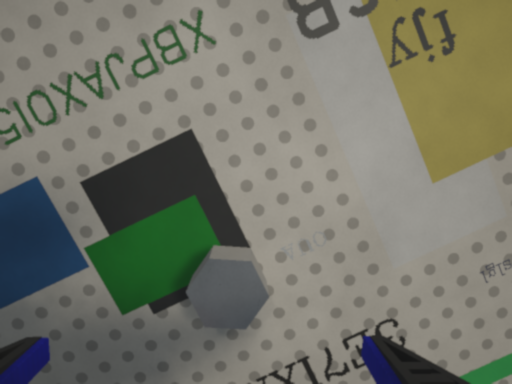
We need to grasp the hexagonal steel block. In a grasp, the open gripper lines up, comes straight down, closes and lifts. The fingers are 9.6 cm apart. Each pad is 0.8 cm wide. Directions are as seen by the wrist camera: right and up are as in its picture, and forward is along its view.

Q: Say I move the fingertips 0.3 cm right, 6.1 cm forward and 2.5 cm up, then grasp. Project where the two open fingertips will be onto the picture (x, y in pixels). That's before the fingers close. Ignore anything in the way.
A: (139, 235) and (326, 237)

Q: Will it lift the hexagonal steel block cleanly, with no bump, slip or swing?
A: No.
